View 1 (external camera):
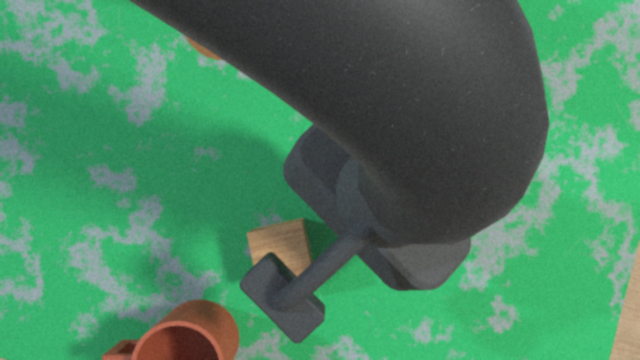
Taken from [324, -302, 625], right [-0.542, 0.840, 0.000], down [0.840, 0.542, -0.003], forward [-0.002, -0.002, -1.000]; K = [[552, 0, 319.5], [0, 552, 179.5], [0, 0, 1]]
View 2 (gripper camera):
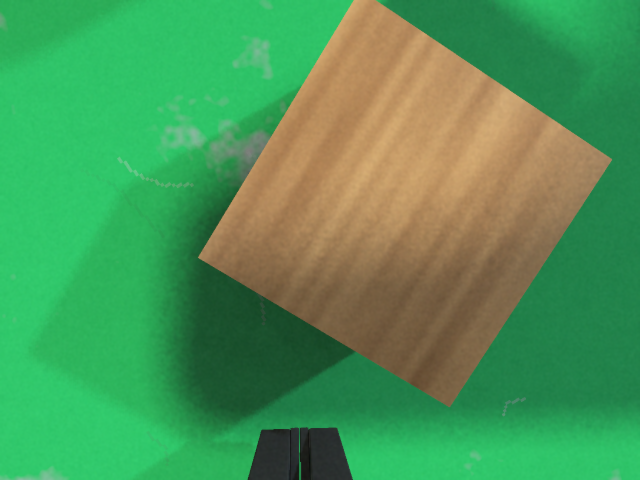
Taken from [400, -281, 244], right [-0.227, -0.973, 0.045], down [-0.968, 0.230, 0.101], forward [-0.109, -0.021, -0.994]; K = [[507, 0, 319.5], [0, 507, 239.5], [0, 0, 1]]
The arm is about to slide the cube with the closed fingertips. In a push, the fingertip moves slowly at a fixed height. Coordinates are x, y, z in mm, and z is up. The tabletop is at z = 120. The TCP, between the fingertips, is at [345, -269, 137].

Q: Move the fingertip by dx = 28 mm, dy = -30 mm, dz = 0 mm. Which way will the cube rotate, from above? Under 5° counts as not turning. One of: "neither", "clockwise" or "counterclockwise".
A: counterclockwise
